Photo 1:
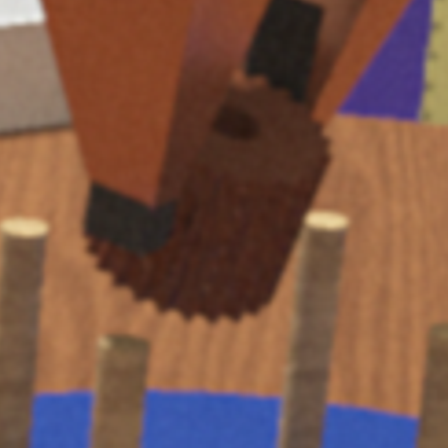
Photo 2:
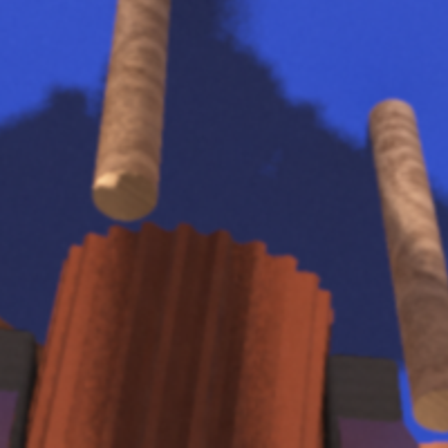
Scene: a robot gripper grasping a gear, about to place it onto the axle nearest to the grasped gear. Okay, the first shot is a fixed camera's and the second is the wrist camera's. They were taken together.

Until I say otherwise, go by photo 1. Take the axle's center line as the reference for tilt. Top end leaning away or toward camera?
toward
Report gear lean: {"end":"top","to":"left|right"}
{"end":"top","to":"right"}
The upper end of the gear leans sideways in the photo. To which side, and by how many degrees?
Right, 13.0°
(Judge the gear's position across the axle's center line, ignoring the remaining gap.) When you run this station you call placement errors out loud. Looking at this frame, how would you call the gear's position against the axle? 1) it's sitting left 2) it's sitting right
2
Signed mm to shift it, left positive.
6.4 mm
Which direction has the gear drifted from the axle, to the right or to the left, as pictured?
It has drifted to the right.
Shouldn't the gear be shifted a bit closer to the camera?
Yes
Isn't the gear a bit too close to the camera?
No
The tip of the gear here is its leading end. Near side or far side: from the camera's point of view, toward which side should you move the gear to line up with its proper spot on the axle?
Near side
